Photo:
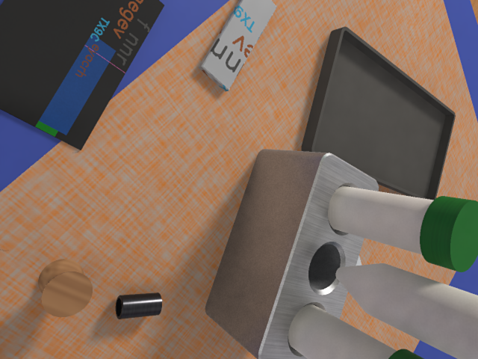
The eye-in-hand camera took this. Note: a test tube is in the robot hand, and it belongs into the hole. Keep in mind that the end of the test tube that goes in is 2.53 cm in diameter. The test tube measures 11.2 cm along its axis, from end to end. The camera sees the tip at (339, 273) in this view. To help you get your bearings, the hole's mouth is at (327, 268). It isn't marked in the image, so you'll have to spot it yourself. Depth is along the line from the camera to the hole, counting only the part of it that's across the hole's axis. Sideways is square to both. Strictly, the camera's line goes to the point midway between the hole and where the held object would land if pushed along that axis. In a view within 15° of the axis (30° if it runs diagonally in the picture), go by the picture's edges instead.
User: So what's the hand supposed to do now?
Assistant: It's lined up and straight, so slide it straight in.
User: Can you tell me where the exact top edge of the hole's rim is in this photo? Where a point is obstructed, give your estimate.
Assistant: (335, 246)
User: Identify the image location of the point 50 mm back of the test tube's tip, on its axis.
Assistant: (435, 313)
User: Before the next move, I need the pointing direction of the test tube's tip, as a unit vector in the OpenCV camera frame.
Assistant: [-0.56, -0.11, 0.82]
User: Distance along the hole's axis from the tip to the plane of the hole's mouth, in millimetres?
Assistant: 8.2 mm
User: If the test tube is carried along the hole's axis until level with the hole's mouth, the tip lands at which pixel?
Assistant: (327, 268)
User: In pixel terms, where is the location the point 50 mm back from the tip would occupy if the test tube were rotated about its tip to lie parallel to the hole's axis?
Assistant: (435, 313)
